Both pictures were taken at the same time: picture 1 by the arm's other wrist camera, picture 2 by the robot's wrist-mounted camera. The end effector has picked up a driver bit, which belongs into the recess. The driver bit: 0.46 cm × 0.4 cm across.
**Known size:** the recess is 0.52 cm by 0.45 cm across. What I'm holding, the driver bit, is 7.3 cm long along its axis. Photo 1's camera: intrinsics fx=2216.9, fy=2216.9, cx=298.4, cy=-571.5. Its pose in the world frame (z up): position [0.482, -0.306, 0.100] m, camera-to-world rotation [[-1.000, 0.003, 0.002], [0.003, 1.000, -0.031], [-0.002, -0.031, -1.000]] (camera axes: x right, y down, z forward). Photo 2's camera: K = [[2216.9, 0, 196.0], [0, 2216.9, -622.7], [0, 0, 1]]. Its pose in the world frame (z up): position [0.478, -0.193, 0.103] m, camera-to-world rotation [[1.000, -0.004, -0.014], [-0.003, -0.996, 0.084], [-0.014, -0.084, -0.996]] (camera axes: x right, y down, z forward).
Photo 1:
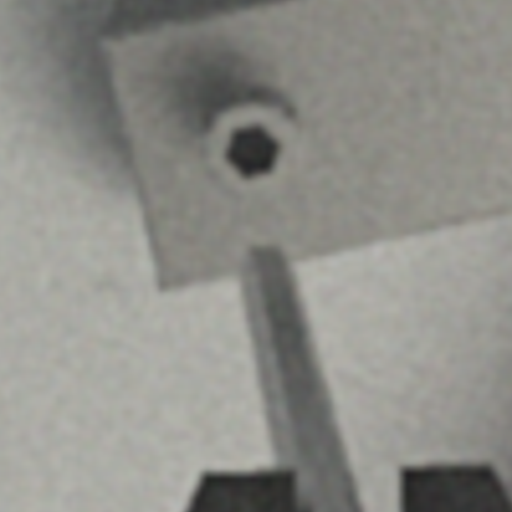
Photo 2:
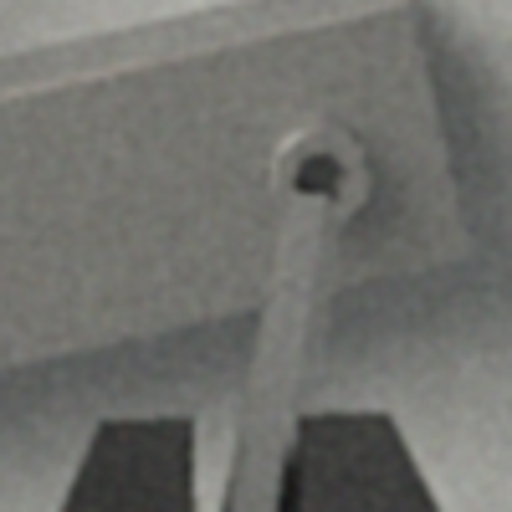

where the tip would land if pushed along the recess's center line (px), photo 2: (302, 146)
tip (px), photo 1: (266, 270)

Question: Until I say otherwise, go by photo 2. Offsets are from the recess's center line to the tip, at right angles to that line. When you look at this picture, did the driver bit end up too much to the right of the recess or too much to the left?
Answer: left

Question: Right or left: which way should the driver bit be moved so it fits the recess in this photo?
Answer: right

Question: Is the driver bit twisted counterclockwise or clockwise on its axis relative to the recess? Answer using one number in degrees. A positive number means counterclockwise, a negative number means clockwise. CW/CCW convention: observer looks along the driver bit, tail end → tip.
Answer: -11
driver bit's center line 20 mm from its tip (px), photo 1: (288, 362)

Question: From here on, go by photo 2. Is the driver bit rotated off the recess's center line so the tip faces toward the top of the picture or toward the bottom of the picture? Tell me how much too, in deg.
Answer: 1° up
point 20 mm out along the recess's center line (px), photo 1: (246, 225)
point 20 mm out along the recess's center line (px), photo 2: (331, 248)
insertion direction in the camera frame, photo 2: [0.01, 0.08, 1.00]
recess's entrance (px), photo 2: (320, 179)
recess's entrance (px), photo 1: (252, 151)
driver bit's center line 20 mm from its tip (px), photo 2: (296, 310)

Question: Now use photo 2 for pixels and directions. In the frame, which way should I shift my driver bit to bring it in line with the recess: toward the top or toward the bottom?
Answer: bottom
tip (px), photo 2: (312, 219)
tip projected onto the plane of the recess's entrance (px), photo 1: (270, 183)
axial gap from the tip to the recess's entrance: 2.20 cm
